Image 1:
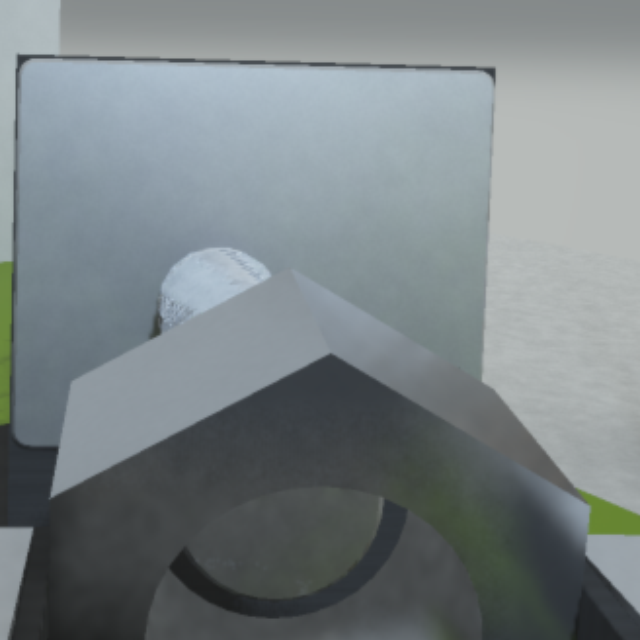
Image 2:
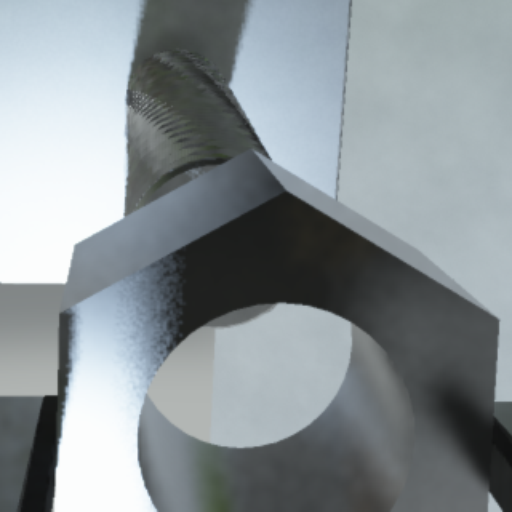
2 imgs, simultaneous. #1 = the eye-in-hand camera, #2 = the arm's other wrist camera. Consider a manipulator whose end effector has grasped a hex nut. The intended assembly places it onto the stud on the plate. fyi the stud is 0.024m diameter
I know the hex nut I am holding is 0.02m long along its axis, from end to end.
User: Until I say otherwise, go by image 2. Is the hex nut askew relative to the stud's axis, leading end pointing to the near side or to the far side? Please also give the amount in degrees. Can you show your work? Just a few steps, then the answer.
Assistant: Leading end at (243, 342)
20 mm back along its center line: (275, 437)
If it were straight, that would be at (275, 458)
The difference has a component of 19.7 px to the near side
At about 10.12 px/mm, that's 19.7 / 10.12 = 1.9 mm
Its tail end leans asin(1.9 / 20) = 5° that way, so its leading end points to the far side
Answer: 5 degrees to the far side
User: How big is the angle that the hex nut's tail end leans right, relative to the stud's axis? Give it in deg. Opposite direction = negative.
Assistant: +1
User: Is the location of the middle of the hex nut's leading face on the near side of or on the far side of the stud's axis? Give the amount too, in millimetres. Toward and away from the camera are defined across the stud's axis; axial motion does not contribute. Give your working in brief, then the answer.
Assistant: Image 2: leading end at (243, 342), stud at (217, 247)
Image 1: leading end at (277, 497), stud at (277, 499)
Let g be the gap along the axis, d the offset away from image 2's camera, and s the offset to the right in image 2
s ≈ 0.0 mm
In image 2 it looks 10.9 mm out along the axis: 0.4 g + 0.92 d = 10.9
In image 1 it looks -0.1 mm out along the axis: 0.42 g - 0.91 d - 0.02 s = -0.1
Solving: g = 13.1 mm, d = 6.2 mm
Answer: 6.2 mm to the far side
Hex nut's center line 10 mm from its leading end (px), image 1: (293, 560)
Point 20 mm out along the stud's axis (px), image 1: (307, 598)
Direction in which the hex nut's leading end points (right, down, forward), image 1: [-0.02, -0.15, 0.99]
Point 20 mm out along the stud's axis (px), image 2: (238, 324)
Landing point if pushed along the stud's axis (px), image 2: (229, 290)
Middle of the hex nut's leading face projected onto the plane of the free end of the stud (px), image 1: (261, 444)
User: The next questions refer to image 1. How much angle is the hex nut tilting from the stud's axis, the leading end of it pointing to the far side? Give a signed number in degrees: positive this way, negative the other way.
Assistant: -6
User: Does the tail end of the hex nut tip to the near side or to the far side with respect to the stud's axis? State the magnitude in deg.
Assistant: 6 degrees to the far side
